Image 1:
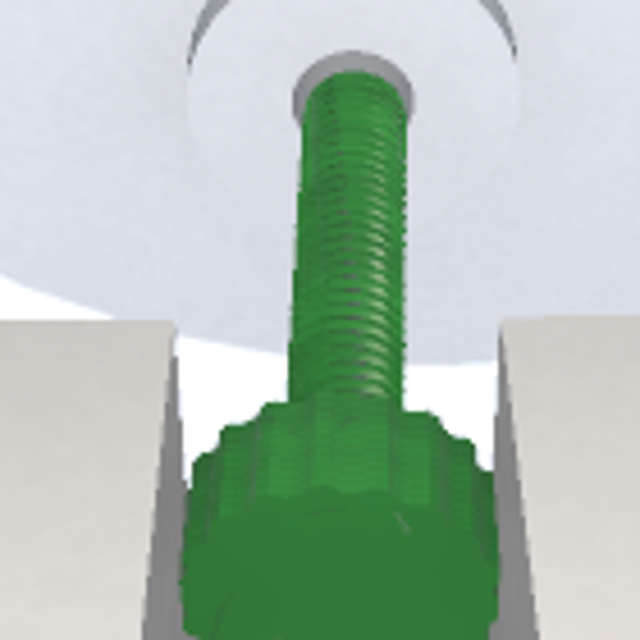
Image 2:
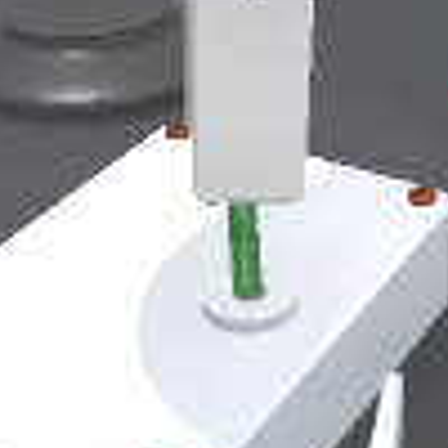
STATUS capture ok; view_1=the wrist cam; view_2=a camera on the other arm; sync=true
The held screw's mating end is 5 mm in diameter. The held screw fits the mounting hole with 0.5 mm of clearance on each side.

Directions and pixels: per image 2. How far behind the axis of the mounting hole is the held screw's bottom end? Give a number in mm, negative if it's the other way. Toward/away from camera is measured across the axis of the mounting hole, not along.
-0.1
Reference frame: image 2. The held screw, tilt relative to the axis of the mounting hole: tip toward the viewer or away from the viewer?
toward
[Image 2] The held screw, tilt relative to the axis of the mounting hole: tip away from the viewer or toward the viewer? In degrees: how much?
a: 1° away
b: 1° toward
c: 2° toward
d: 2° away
c
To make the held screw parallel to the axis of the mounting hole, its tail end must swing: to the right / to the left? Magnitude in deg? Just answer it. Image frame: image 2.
0°
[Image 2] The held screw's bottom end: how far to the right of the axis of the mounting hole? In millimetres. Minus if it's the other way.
-0.3
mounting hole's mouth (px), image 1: [353, 103]
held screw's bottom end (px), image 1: [354, 111]
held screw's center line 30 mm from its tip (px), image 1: [339, 578]
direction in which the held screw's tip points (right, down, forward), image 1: [0.03, -0.68, 0.73]
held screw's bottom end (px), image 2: [247, 291]
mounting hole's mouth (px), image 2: [249, 292]
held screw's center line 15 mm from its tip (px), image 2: [242, 214]
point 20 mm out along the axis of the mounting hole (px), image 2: [243, 190]
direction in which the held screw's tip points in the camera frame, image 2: [-0.02, 0.86, 0.52]
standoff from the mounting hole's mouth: 0.2 mm
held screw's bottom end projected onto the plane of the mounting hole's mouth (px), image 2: [247, 292]
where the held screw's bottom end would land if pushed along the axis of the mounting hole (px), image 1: [354, 109]
